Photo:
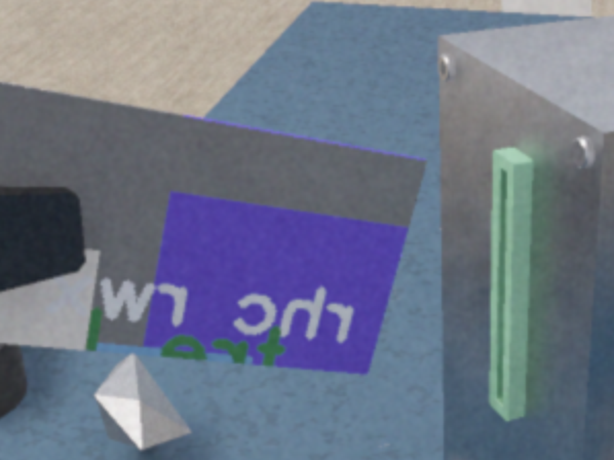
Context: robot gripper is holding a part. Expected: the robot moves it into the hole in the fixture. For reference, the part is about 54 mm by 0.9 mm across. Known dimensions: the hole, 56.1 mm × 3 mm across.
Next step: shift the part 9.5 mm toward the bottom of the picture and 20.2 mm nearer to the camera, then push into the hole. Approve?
No. Tilt the part's tail end 18 deg toward the bottom of the picture, pivoting on its tip. Roll it 3 deg anticlockwise, as seen from its tail end. Then make that move, and guide it straight in.
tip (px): [396, 271]
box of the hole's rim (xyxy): [495, 167, 506, 405]
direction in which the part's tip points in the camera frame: [0.87, 0.06, 0.48]
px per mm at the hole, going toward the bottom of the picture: 4.6
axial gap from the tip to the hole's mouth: 14.8 mm
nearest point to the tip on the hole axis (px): [439, 307]
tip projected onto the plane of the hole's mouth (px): [455, 259]
